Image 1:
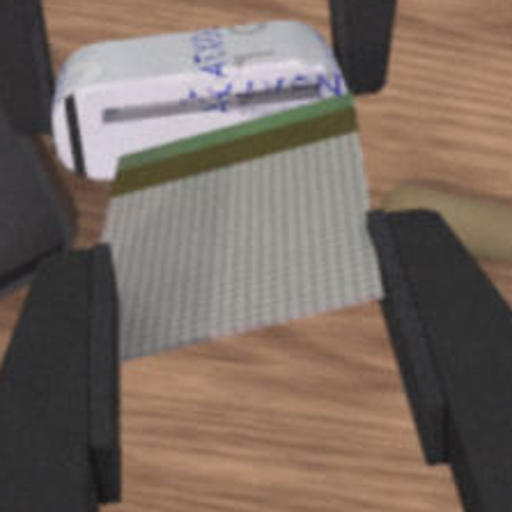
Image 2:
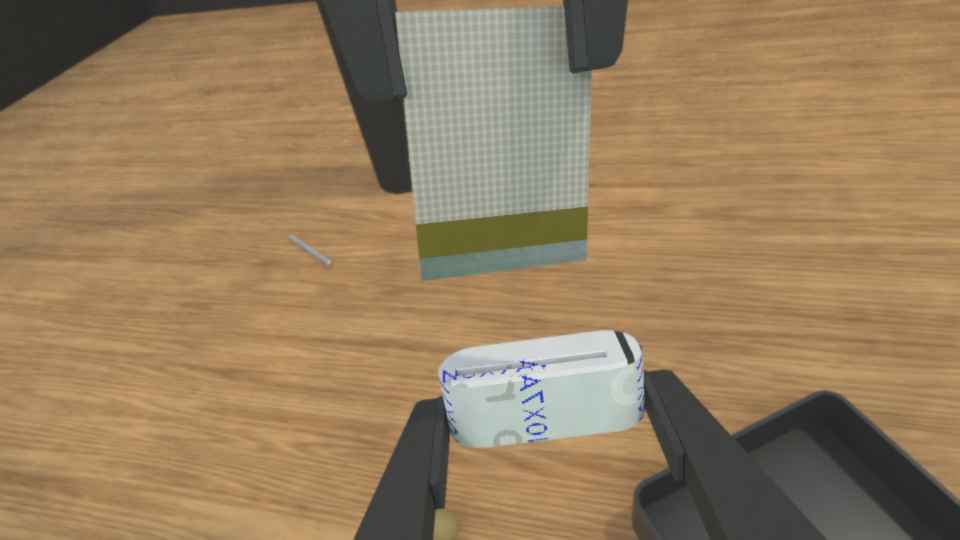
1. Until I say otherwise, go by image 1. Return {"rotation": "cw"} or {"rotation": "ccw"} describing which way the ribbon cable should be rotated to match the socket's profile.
{"rotation": "cw"}
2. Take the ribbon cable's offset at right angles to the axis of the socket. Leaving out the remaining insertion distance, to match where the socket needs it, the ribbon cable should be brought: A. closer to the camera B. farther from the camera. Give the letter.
B
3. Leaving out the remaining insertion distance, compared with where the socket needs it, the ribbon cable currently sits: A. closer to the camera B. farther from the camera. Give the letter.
A
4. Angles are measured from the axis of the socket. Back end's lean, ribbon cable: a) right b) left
b
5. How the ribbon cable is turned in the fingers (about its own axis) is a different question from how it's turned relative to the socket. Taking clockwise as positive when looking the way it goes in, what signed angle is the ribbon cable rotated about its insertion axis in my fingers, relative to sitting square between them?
-12°
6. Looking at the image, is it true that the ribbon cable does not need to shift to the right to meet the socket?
Yes
